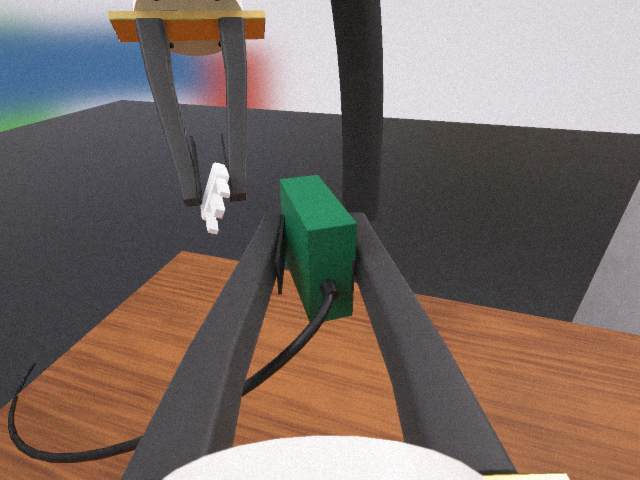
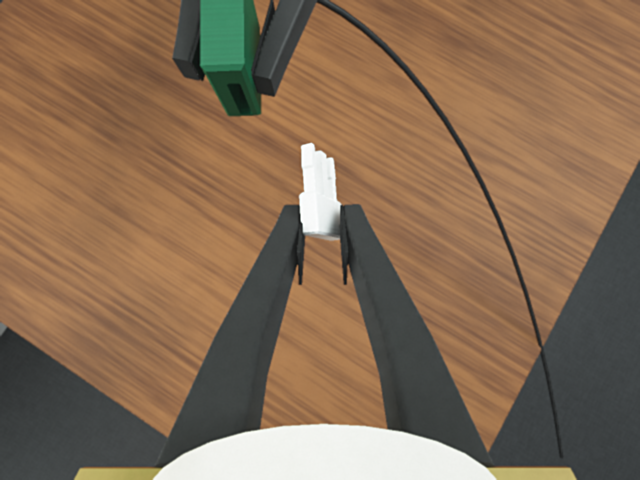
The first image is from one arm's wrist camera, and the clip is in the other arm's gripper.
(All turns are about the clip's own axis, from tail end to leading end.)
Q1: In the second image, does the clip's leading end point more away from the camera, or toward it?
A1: Away
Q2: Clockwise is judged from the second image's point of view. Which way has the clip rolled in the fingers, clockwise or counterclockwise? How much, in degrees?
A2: 24° counterclockwise
